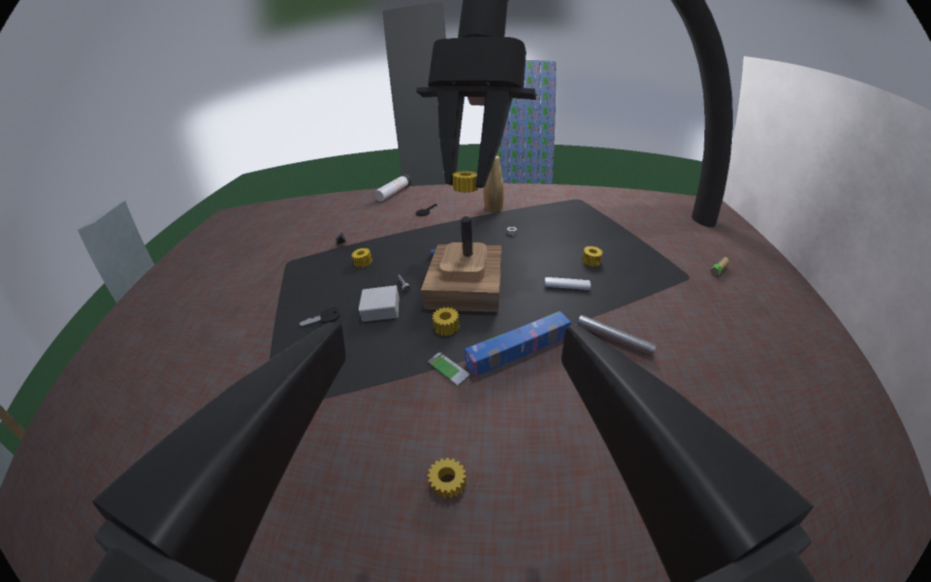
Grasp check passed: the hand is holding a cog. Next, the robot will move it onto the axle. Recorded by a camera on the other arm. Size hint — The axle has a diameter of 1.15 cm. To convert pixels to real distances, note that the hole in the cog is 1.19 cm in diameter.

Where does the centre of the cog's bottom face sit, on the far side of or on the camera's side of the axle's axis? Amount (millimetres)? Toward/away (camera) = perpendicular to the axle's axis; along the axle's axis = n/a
Unclear from this view: probably between 0.0 mm and 11.0 mm to the far side. I'd look again from closer, or from another side.
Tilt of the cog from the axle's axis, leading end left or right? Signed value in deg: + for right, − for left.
-3
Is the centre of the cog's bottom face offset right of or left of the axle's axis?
Right
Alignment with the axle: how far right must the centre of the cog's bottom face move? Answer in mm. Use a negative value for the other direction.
-1.5
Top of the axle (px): (465, 217)
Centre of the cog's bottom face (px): (465, 188)
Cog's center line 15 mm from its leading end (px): (465, 174)
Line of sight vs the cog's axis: 72 degrees
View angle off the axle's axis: 65 degrees
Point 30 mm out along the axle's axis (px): (464, 190)
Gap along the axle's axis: 30.1 mm
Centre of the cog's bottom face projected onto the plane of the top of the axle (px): (467, 215)
